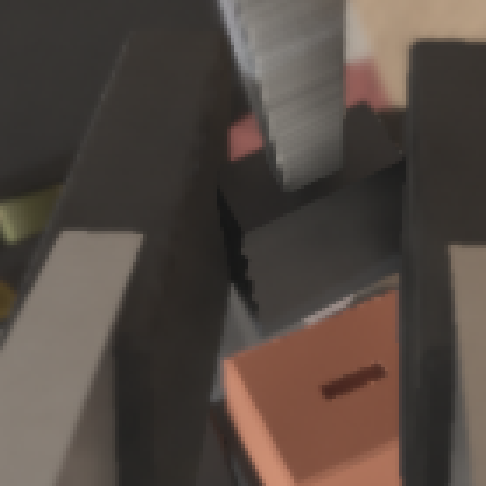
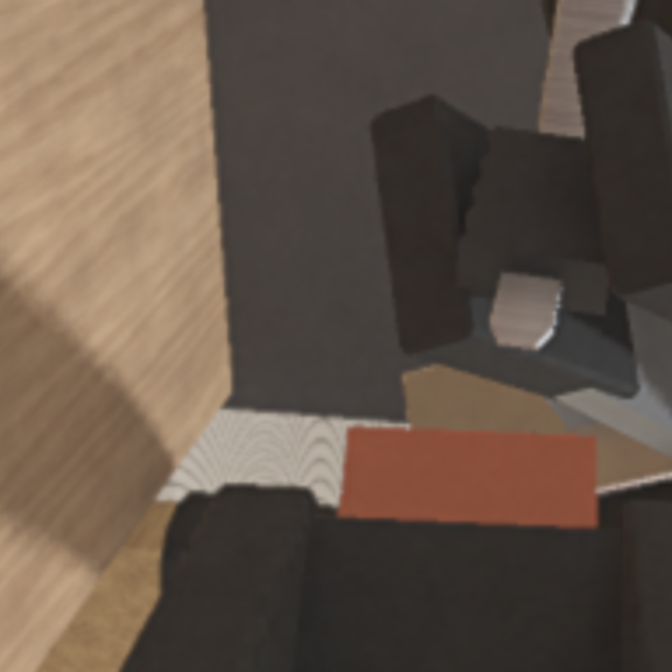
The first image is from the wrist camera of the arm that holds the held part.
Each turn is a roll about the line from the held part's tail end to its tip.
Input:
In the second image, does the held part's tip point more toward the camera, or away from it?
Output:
Toward

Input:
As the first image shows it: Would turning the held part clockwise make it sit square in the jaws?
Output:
Yes

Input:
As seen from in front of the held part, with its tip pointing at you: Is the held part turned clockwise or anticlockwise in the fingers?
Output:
Clockwise

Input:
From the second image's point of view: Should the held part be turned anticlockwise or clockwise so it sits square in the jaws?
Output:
Anticlockwise
